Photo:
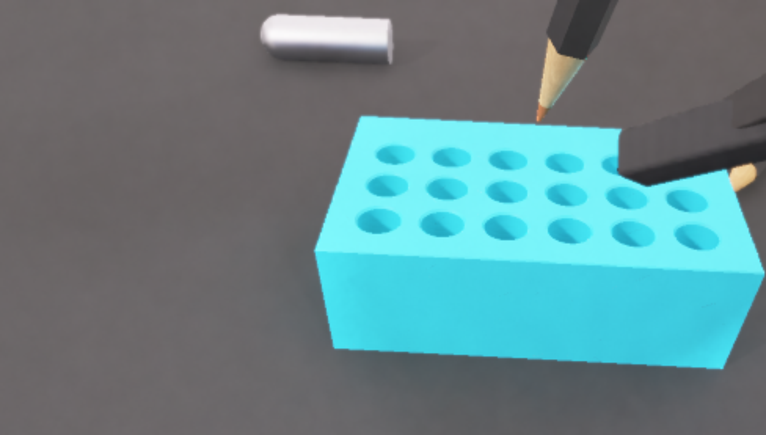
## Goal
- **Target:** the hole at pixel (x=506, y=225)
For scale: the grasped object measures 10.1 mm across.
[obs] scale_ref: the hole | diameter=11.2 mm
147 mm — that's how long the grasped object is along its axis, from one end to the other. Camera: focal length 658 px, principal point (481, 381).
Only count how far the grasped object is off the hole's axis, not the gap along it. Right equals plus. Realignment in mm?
-5.6 mm
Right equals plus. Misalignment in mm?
5.6 mm
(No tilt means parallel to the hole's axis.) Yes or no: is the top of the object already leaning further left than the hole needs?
no
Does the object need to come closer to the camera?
No.
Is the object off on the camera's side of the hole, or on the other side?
the camera's side
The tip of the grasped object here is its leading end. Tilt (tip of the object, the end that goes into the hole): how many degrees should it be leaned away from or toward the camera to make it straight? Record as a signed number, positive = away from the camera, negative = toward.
-22°
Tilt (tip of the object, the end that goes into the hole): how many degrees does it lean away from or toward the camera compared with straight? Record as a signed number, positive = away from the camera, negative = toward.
22°
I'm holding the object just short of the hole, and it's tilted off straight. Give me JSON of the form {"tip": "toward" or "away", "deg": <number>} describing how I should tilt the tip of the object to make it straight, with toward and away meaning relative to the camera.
{"tip": "toward", "deg": 22}
